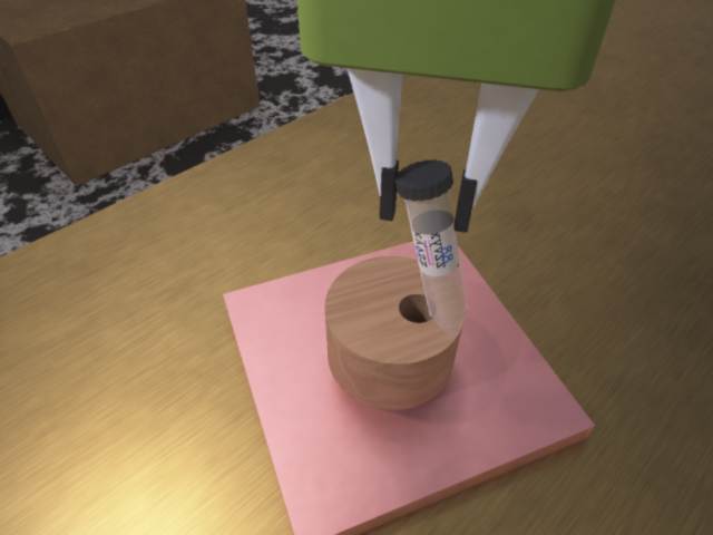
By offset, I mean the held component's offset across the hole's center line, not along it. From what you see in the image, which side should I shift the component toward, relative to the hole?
The left
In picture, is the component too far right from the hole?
Yes
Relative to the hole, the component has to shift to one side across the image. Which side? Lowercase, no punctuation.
left
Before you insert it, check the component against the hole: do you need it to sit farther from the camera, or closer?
Farther
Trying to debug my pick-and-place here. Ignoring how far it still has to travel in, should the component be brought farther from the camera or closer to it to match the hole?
Farther
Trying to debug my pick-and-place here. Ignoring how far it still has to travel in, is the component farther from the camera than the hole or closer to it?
Closer
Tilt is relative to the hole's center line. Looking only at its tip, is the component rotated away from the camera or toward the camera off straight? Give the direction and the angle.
Toward the camera, 5.8°
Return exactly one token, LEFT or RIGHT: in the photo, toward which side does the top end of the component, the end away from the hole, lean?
LEFT
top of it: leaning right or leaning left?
left
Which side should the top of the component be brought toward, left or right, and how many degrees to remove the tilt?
Right, 15.4°
